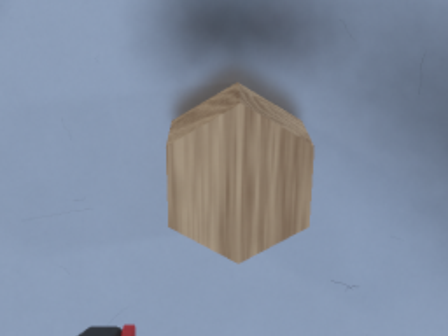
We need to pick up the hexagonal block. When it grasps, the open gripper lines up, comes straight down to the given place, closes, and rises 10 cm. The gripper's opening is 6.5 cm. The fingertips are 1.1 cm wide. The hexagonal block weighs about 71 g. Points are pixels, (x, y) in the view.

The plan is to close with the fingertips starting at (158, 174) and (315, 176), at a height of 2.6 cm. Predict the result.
It's held firmly, and lifts cleanly.
